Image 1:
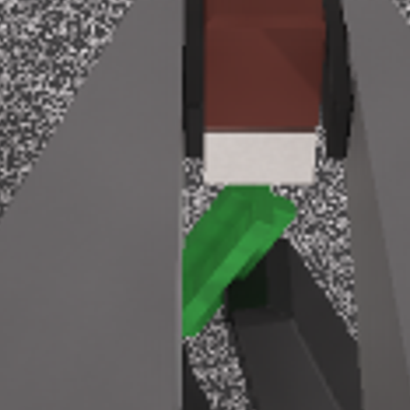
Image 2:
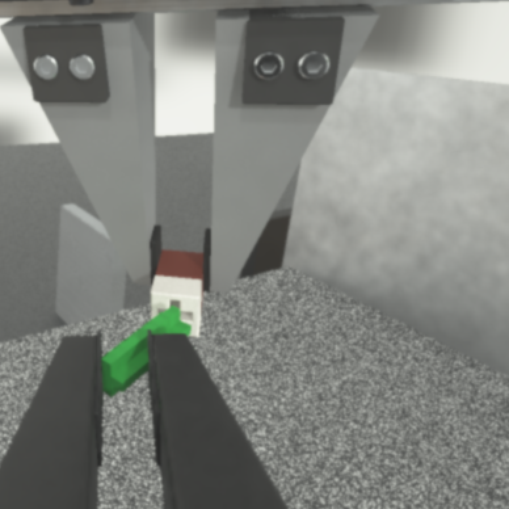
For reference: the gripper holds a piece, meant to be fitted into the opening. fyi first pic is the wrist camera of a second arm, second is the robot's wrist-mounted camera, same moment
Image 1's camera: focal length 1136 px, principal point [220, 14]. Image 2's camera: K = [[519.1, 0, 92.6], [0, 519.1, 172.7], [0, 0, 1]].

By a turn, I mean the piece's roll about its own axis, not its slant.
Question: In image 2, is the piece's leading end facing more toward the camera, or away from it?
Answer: away
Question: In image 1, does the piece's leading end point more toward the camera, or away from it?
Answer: toward
